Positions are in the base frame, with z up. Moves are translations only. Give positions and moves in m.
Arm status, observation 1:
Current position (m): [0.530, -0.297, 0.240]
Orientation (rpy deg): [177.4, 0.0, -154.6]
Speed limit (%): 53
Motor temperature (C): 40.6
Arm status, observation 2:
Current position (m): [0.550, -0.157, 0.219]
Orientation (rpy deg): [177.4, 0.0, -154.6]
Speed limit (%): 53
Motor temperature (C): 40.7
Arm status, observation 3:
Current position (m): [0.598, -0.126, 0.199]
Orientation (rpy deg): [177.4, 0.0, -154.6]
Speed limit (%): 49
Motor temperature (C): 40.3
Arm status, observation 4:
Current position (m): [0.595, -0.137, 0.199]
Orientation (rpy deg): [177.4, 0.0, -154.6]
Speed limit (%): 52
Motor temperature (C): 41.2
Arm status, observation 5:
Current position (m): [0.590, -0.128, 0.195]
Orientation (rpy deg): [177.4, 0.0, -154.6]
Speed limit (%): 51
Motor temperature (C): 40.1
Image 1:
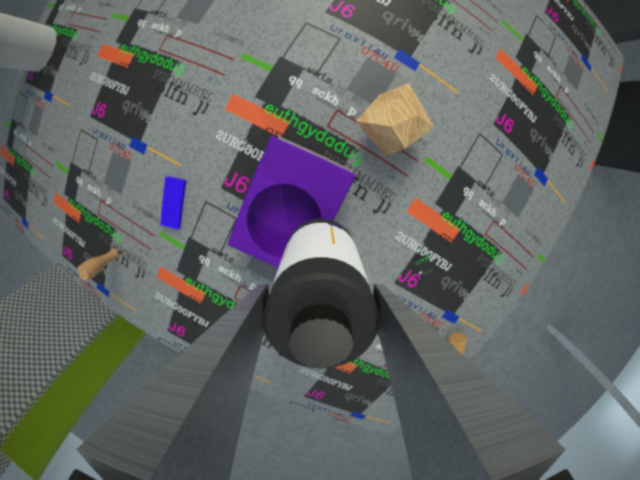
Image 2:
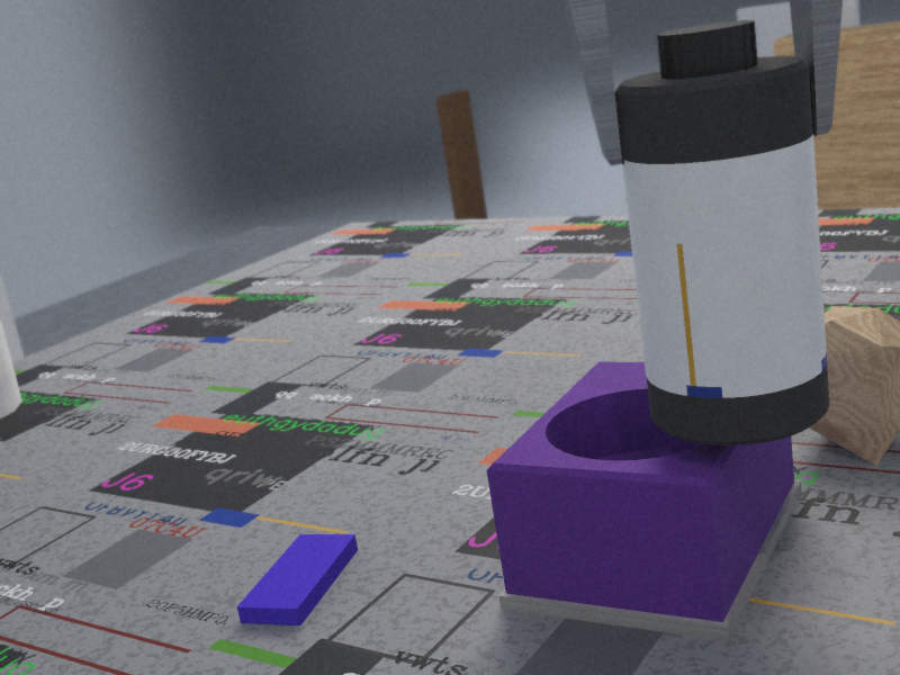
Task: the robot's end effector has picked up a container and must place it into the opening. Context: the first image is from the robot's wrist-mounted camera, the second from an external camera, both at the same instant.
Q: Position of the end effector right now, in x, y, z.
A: [0.590, -0.128, 0.195]
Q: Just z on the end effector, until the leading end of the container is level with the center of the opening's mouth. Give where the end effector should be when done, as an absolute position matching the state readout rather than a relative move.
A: [0.590, -0.128, 0.187]
